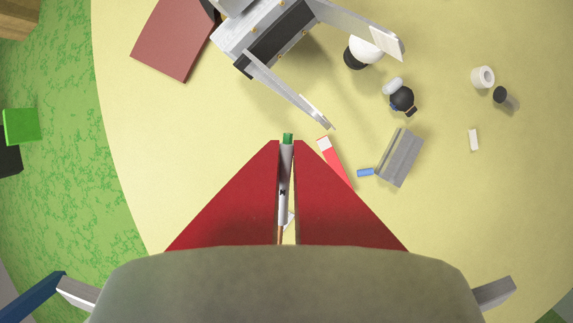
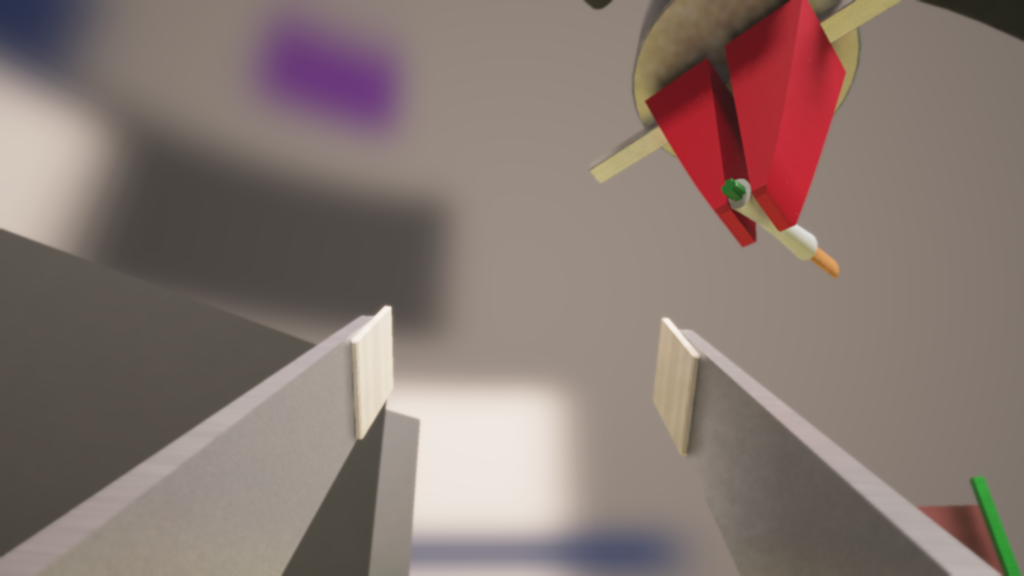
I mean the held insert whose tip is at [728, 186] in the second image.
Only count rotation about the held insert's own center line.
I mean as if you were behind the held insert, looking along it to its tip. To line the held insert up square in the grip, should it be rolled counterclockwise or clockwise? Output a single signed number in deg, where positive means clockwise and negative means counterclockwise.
+6
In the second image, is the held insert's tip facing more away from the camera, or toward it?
Toward
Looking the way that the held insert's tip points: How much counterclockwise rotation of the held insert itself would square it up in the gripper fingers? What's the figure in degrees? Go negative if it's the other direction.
-6
